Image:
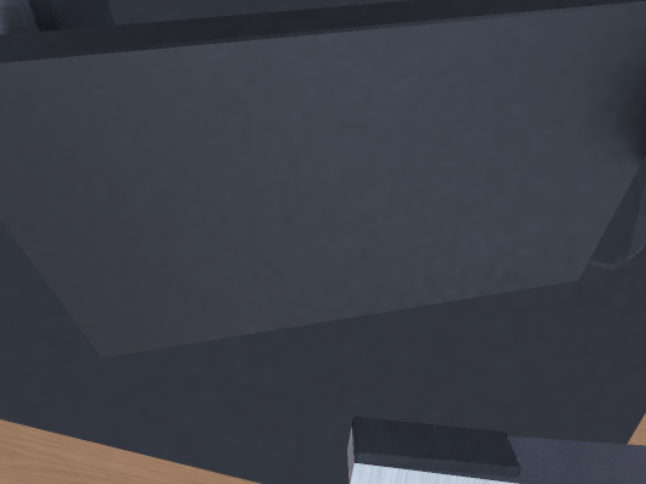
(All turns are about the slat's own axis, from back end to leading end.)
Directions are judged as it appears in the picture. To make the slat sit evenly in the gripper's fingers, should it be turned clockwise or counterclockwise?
Clockwise
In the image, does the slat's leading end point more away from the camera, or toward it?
Away
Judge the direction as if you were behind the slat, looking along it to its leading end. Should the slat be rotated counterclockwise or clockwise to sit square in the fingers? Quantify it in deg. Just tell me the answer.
Clockwise, 10°
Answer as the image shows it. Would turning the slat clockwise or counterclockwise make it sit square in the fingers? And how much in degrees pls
Clockwise, 10°
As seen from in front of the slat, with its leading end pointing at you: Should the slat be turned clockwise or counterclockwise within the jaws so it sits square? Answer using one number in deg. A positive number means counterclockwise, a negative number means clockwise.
10
